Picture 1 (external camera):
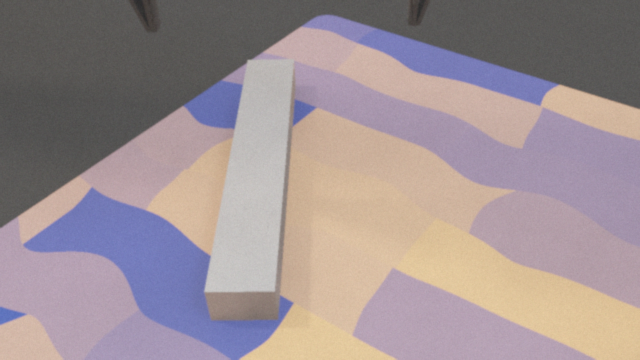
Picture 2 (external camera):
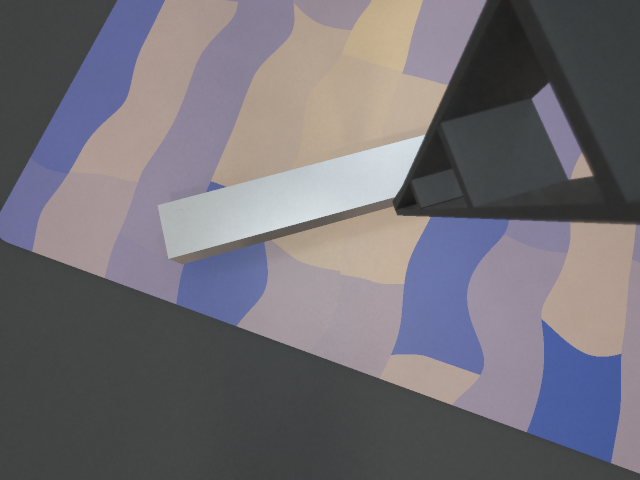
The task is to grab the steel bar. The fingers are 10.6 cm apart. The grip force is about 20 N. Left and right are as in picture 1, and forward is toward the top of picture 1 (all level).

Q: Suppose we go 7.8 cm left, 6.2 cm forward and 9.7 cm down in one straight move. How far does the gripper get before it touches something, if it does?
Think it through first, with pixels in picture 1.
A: Path of the gripper's tip: [283, 24] to [169, 126]
Height above the table: 9.3 cm to -0.4 cm
After 10.6 cm, a finger hits the steel bar at [286, 102].
Answer: About 10.6 cm
